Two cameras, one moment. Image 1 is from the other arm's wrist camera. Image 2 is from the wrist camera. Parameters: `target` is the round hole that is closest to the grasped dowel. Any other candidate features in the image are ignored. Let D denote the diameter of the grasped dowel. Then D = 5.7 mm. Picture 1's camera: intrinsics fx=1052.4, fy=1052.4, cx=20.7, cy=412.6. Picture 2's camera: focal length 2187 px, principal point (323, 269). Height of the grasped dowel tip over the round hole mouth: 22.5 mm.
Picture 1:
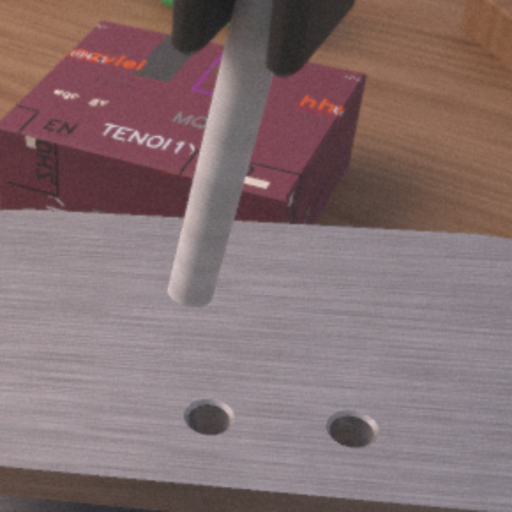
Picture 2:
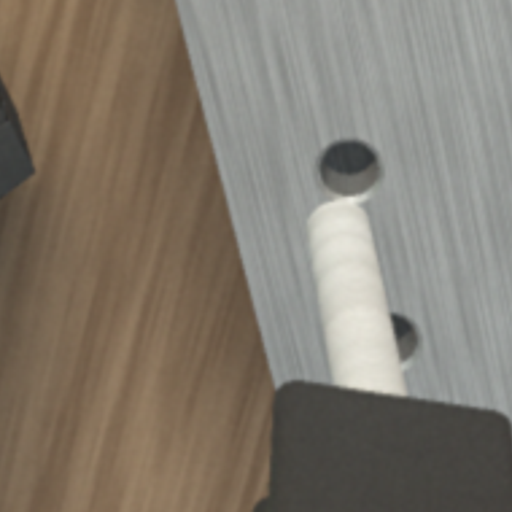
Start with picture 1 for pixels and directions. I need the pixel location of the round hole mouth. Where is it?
(209, 416)
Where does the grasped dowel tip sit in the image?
(190, 293)
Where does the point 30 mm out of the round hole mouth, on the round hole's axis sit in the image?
(228, 245)
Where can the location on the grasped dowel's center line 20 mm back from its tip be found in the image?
(226, 151)
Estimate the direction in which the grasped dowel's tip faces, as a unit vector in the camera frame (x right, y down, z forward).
[-0.09, 0.72, 0.69]
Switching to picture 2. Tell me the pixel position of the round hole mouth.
(349, 171)
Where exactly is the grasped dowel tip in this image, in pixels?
(337, 228)
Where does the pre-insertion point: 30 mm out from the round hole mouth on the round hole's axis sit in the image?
(351, 305)
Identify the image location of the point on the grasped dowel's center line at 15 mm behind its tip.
(356, 320)
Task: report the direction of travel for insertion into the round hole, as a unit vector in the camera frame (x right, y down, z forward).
[0.00, -0.43, 0.90]
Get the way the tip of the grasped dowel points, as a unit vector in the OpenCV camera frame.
[-0.09, -0.53, 0.85]
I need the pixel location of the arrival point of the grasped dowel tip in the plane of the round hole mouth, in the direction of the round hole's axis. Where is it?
(337, 134)
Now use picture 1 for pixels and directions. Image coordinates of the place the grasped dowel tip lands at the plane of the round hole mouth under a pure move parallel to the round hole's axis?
(179, 416)
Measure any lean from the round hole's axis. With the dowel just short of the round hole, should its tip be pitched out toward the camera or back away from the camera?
Back away from the camera
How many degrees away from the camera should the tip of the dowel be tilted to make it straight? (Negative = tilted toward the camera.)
4°
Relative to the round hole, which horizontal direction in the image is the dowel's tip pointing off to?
Left
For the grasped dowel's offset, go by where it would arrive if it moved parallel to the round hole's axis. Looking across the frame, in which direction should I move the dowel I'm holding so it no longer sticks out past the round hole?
To the right.
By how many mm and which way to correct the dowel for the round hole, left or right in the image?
4.1 mm right
